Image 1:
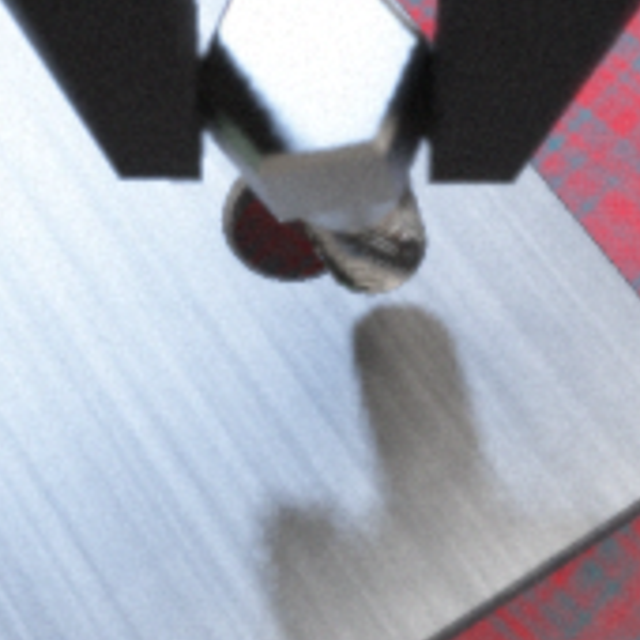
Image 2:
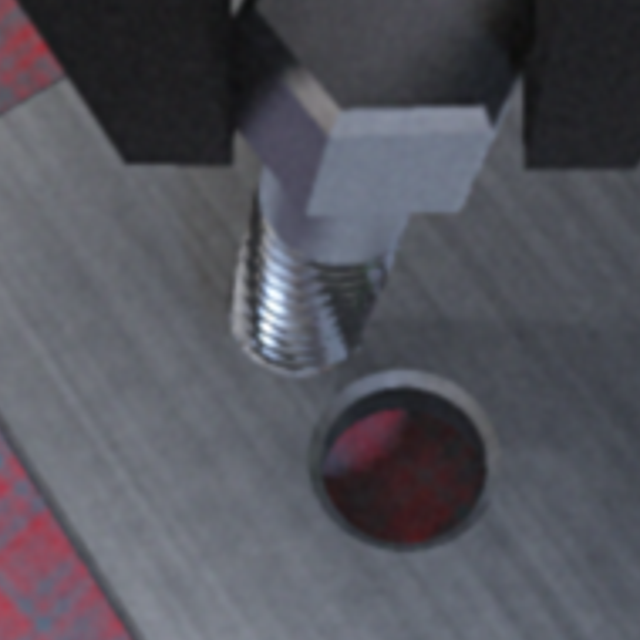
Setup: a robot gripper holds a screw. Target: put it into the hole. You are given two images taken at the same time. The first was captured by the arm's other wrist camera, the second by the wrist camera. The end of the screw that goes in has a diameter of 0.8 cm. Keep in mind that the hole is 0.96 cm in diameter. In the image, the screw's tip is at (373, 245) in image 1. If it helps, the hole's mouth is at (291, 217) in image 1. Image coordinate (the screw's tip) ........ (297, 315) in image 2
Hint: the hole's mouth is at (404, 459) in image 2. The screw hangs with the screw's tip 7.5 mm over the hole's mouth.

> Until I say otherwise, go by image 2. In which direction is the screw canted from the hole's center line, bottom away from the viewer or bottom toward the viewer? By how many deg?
Toward, 3.9°

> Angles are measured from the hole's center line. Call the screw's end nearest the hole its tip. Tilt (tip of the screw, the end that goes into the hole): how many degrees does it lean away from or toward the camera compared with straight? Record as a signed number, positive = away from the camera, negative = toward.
-3.9°

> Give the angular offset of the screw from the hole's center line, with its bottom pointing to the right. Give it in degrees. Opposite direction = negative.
-9.5

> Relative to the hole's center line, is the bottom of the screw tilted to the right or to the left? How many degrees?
Left, 9.5°

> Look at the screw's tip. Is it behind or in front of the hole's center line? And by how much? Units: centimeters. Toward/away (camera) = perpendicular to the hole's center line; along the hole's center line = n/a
Behind, 0.58 cm
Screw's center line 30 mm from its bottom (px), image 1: (306, 67)
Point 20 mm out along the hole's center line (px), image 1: (290, 92)
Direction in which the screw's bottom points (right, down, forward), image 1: [0.24, 0.35, 0.91]
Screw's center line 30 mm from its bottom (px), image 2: (392, 13)
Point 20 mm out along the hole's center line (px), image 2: (410, 323)
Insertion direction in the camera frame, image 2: [0.07, 0.42, 0.90]
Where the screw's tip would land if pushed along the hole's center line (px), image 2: (300, 366)
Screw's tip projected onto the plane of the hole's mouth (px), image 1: (370, 285)
